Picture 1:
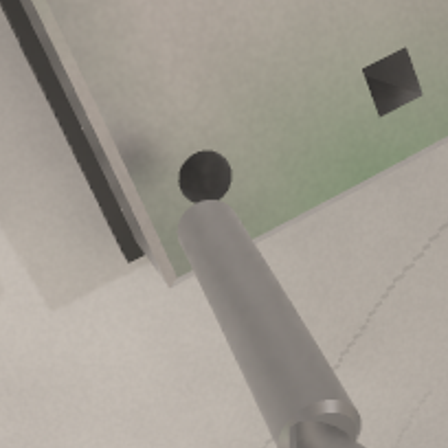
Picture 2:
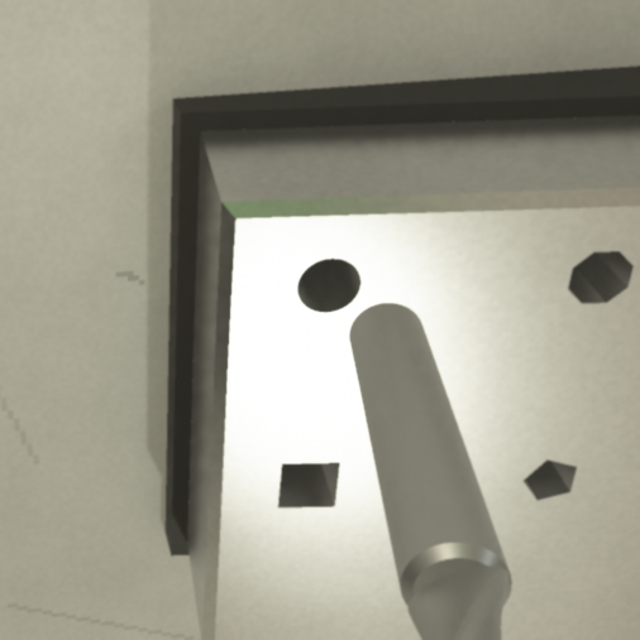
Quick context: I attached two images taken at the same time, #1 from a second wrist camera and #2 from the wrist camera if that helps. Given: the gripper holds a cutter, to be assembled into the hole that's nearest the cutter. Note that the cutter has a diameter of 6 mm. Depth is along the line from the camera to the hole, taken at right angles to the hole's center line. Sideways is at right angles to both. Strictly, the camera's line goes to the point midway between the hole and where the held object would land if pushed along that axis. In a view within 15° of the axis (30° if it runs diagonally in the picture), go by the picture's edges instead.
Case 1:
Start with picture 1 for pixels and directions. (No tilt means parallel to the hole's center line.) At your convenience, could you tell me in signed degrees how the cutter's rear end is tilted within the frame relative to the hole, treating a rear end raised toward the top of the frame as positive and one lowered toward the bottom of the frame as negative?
-10°

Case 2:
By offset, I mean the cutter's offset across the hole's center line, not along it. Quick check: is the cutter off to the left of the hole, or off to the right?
It's off to the left.

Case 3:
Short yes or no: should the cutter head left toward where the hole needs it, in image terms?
No

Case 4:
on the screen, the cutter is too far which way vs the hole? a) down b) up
a
